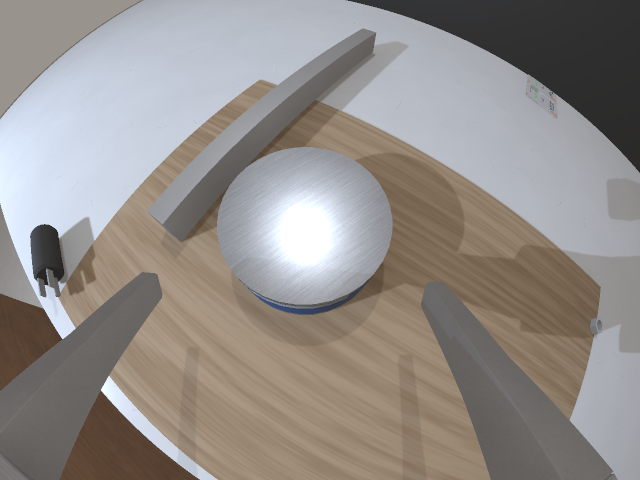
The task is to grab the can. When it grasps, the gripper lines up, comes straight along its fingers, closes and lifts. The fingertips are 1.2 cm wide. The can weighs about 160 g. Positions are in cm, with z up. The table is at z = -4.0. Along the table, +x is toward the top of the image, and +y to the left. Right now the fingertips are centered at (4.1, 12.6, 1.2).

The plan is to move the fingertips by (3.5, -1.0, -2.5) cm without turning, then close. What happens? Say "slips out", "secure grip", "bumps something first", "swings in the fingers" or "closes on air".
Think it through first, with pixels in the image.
Open fingertips: (213, 230) and (415, 235)
Their height above the table: 2.7 cm
Way in: clear.
The fingers overlap it by 1.7 cm from their tips.
Width at the pads: 8.4 cm
Once gripped, the pads press on it about 5° from head-on.
Weight: about 160 g
Center of mass: (304, 229)
The pads can hold that.
Answer: secure grip
